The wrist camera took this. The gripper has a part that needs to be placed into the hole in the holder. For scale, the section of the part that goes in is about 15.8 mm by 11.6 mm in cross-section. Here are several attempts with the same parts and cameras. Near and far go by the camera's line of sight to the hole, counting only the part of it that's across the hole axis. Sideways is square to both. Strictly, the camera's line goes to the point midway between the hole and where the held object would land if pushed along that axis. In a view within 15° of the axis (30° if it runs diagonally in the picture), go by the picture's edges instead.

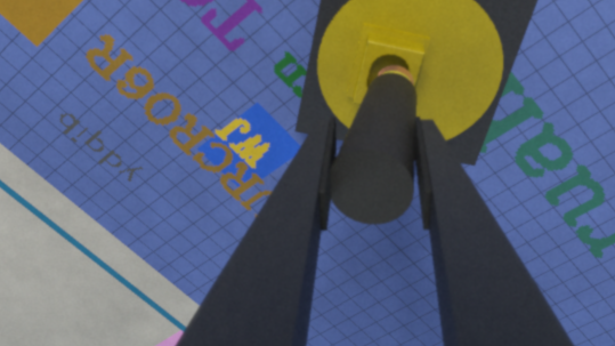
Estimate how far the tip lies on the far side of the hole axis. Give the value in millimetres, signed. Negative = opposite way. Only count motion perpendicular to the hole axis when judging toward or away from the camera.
1
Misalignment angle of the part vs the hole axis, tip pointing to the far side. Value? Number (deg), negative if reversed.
-3
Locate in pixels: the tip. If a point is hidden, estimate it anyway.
(394, 86)
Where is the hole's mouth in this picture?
(387, 78)
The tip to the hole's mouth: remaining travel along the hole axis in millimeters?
3 mm

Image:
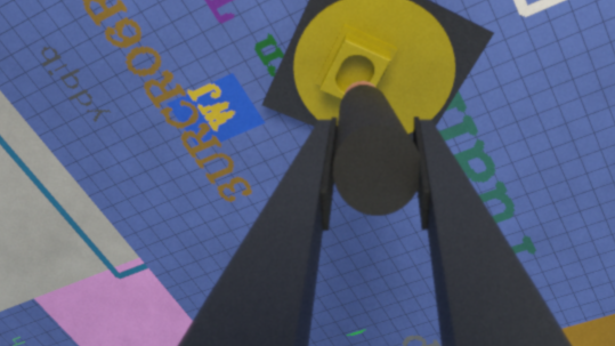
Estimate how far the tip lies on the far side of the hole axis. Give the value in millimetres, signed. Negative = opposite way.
-3
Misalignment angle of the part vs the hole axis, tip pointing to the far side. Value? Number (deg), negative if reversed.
11
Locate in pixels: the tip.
(363, 104)
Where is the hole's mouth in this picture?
(354, 75)
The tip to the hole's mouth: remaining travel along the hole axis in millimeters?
26 mm

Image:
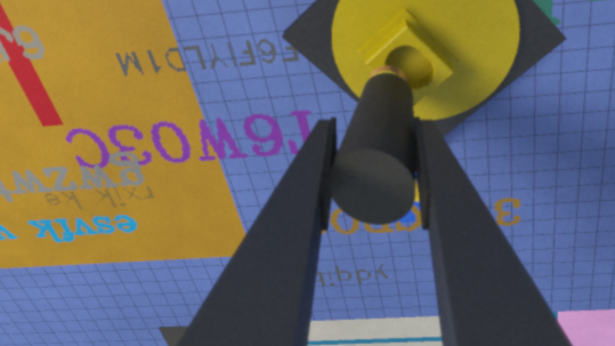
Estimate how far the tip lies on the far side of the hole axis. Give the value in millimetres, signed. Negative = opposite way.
3
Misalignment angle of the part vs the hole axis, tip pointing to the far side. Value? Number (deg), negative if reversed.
-3
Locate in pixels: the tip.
(390, 86)
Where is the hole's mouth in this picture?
(409, 68)
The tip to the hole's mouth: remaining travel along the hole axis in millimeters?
5 mm

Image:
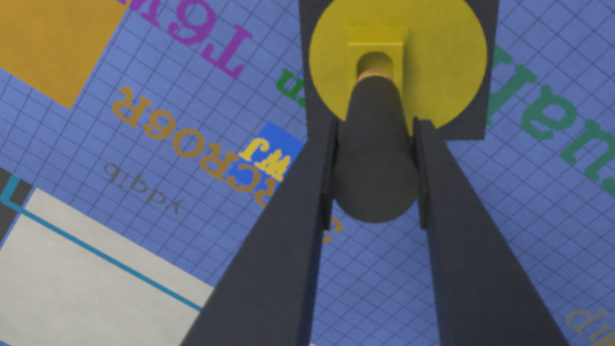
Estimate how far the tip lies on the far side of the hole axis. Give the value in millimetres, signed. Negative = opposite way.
0
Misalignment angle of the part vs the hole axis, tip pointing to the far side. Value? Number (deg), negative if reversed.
0
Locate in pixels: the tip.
(375, 90)
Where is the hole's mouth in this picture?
(375, 74)
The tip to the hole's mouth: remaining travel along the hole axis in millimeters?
11 mm

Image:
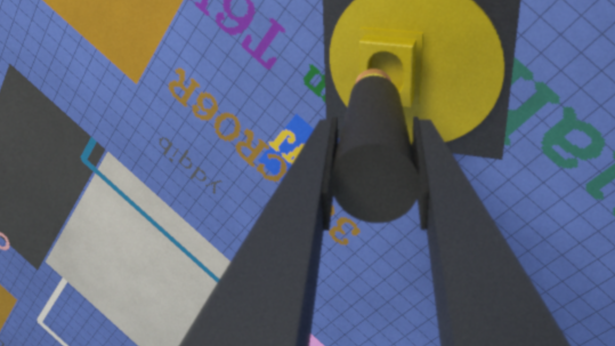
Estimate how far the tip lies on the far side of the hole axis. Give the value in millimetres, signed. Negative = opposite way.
0
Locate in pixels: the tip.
(375, 90)
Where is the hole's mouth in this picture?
(385, 75)
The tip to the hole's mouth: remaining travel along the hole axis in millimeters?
13 mm
